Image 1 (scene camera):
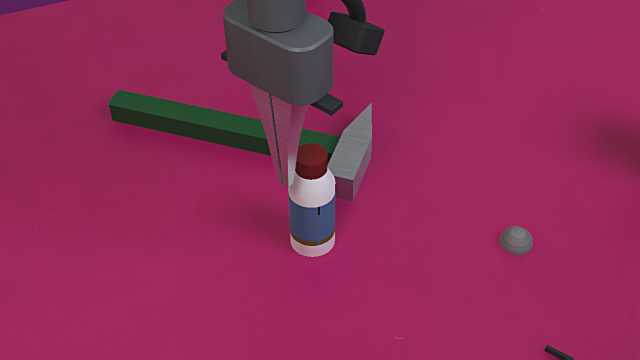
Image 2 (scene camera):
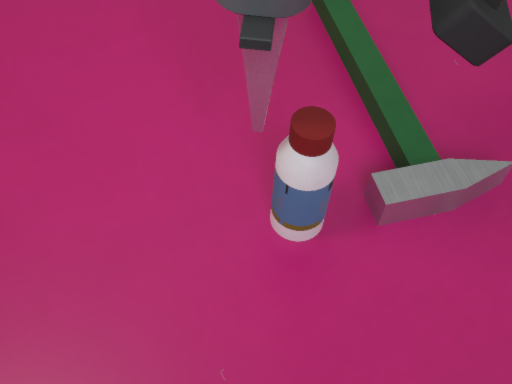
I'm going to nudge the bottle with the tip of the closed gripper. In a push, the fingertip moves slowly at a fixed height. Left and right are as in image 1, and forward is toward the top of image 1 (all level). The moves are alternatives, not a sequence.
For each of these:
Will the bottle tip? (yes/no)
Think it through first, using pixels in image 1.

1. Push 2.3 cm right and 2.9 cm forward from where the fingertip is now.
Center of mass: (311, 203)
Path: (285, 183) to (313, 159)
The push is 10.0 cm up, and the edge of the base is 2.1 cm past the center of mass.
Tipping takes table friction over about 0.2, and most tables have more.
Answer: yes

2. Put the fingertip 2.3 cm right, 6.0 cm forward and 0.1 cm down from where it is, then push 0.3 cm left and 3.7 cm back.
Center of mass: (311, 203)
Path: (314, 135) to (310, 164)
The push is 9.9 cm up, and the edge of the base is 2.1 cm past the center of mass.
Tipping takes table friction over about 0.2, and most tables have more.
Answer: yes
